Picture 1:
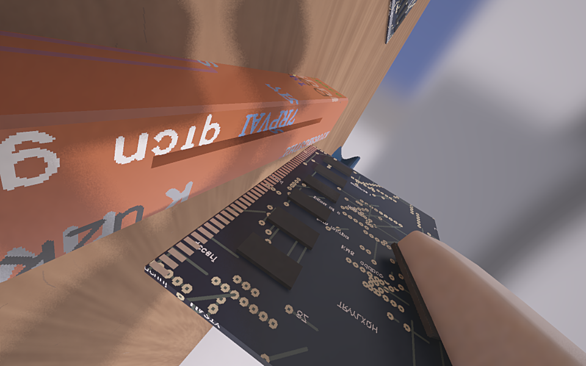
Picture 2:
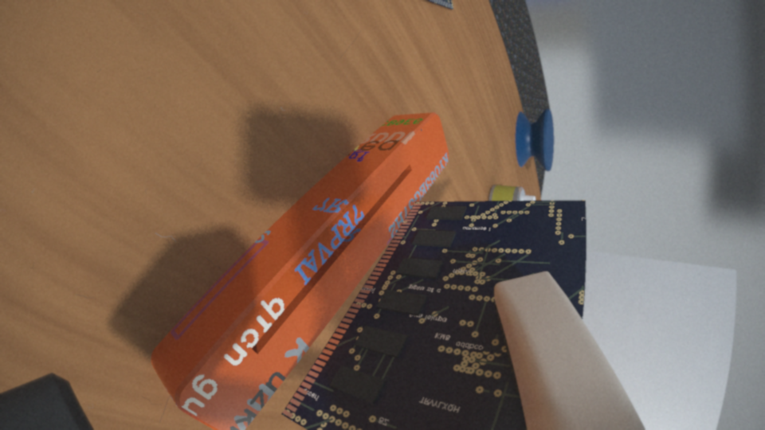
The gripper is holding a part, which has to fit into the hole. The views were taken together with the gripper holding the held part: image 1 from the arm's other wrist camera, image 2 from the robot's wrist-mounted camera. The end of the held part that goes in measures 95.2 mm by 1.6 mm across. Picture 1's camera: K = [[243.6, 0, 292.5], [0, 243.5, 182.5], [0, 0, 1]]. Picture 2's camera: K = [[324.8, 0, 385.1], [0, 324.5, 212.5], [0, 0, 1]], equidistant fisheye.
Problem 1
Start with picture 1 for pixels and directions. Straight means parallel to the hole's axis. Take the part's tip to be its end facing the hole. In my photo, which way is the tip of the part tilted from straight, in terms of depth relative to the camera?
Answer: Toward the camera
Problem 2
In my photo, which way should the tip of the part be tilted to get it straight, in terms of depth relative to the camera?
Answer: Away from the camera
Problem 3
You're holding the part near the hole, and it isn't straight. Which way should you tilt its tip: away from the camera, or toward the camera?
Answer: away
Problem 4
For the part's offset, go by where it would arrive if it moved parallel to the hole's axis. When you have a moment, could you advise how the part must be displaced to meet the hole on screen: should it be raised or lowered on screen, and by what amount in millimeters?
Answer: Raised, 14.2 mm
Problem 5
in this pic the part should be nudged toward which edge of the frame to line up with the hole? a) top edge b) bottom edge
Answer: a
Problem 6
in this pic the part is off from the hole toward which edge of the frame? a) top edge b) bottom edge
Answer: b
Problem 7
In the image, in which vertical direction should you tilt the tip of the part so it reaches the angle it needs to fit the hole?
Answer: Up
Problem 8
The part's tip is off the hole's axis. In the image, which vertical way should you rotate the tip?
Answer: Up
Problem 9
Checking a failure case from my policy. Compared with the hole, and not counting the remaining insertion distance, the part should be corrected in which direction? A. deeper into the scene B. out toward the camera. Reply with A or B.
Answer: A
